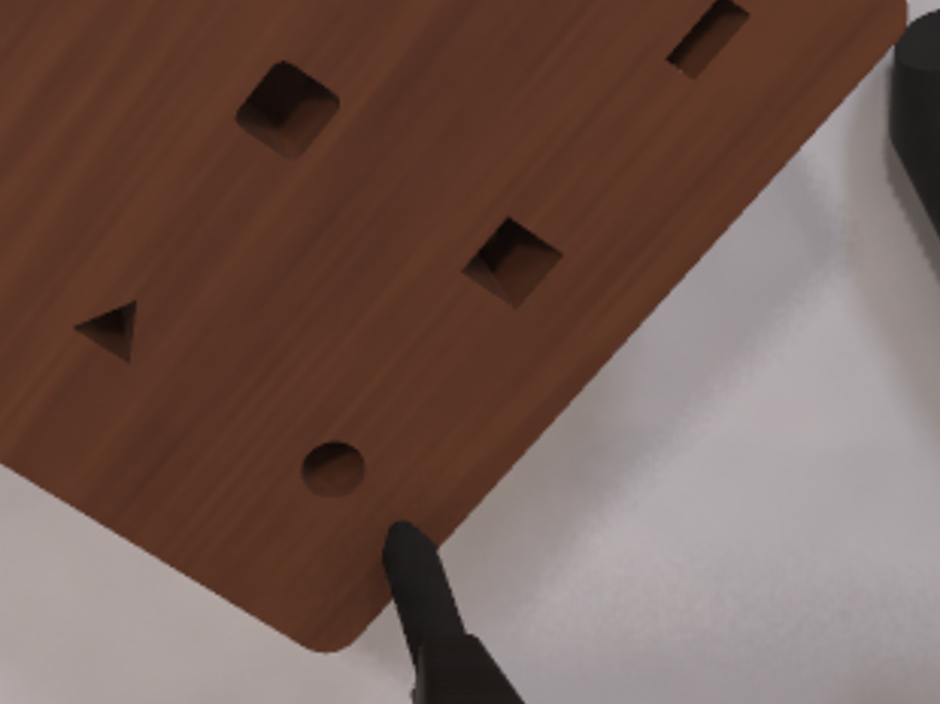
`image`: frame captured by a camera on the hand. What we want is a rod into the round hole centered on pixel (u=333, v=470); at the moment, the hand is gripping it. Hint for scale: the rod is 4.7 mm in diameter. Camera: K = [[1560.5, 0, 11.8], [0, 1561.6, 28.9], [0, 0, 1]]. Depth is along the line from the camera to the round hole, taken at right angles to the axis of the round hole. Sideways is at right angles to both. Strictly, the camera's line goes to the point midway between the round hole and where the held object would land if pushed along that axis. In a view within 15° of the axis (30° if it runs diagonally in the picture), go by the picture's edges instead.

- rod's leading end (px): [401, 530]
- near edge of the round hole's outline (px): [323, 443]
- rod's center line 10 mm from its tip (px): [430, 620]
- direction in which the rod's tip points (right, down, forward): [-0.01, -0.43, 0.90]
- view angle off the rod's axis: 45 deg
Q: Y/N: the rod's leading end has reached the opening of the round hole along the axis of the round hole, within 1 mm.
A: yes
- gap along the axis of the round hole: 0.3 mm
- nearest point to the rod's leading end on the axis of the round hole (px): [333, 472]
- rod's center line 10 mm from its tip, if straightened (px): [431, 605]
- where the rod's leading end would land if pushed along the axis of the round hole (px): [400, 528]
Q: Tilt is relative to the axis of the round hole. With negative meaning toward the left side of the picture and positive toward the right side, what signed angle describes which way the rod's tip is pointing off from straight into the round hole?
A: +3°
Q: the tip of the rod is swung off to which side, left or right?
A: right
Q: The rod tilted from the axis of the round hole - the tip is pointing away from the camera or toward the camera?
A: toward
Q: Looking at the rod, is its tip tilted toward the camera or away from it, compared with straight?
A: toward
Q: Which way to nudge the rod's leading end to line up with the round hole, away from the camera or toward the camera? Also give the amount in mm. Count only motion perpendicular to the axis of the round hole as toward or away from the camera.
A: toward, 7.6 mm
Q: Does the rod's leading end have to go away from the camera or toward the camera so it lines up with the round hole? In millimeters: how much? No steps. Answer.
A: toward, 7.6 mm
